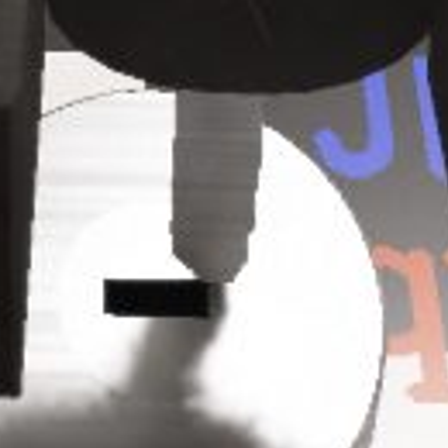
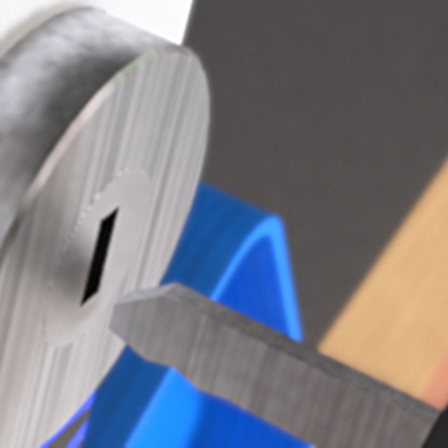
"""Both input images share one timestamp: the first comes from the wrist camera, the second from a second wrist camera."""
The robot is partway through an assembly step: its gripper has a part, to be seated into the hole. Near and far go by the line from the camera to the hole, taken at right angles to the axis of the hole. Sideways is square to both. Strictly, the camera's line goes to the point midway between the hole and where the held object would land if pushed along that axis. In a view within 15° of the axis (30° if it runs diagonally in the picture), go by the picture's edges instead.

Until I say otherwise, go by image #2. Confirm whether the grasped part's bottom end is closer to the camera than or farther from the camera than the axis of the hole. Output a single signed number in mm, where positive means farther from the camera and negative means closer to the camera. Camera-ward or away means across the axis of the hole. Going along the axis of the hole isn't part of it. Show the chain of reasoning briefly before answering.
Image #2: tip at (118, 309), hole at (99, 256)
Image #1: tip at (218, 266), hole at (156, 298)
Let g be the gap along the axis, d the offset away from image #2's camera, and s the offset downward in image #2
s ≈ 2.4 mm
In image #2 it looks 2.6 mm out along the axis: 0.94 g + 0.34 d = 2.6
In image #1 it looks 2.0 mm out along the axis: 0.44 g + 0.77 d - 0.47 s = 2.0
Solving: g = 1.6 mm, d = 3.1 mm
So: 3.1
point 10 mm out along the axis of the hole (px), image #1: (159, 213)
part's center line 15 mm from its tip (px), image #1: (227, 131)
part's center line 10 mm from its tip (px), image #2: (256, 377)
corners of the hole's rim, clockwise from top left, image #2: (100, 220), (118, 205), (98, 291), (79, 307)
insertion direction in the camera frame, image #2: [-0.89, -0.36, 0.28]
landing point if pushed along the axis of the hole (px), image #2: (96, 298)
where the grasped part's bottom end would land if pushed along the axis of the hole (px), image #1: (217, 280)
